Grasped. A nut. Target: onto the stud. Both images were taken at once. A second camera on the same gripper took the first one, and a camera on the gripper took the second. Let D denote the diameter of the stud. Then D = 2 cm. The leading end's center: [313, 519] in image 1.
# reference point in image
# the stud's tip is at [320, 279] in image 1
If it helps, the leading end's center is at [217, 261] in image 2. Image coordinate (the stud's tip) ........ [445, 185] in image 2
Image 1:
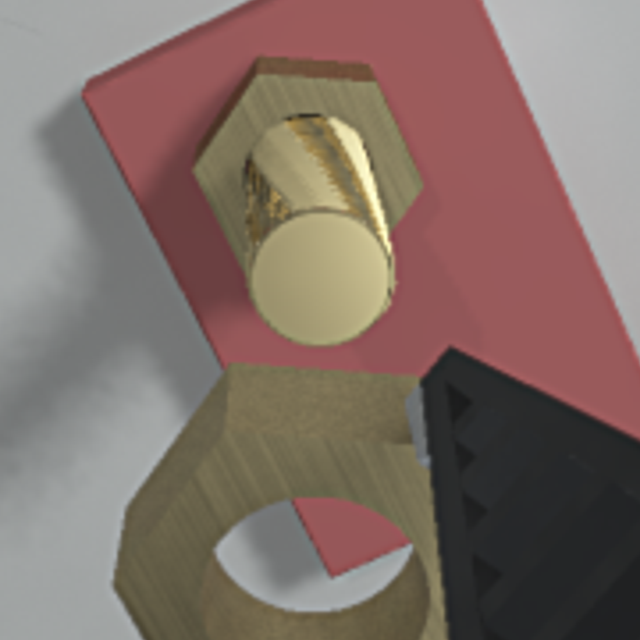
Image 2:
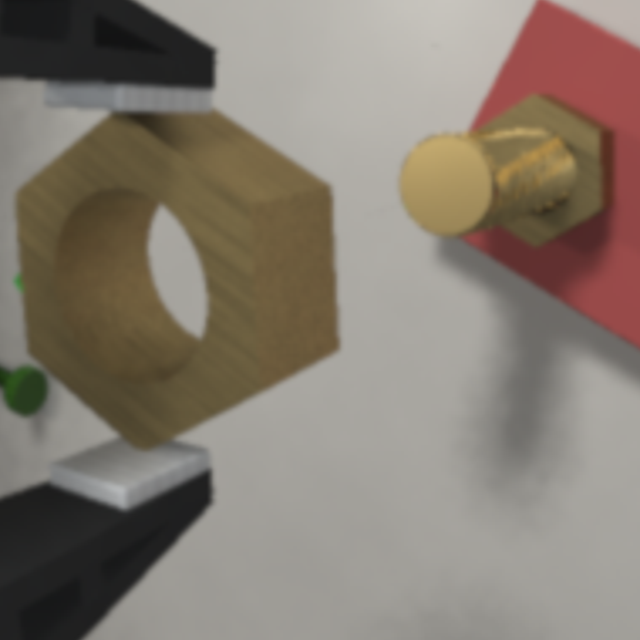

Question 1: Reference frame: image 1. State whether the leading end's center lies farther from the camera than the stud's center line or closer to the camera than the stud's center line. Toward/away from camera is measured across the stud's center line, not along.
Farther
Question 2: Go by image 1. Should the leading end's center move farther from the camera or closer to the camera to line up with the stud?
Closer
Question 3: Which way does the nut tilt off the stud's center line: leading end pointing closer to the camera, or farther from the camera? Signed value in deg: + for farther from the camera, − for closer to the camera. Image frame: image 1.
-2.4
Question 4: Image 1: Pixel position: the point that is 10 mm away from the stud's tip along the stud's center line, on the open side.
[323, 301]
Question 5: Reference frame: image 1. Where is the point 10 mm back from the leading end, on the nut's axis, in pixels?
[314, 565]
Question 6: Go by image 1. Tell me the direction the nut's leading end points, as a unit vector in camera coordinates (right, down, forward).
[0.02, -0.39, 0.92]
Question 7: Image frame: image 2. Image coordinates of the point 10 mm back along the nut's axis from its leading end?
[166, 275]
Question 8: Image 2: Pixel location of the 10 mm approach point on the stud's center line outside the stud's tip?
[424, 189]
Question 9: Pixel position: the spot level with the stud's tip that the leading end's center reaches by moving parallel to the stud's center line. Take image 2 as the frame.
[443, 212]
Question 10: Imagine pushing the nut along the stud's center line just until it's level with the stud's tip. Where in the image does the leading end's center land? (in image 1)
[296, 306]
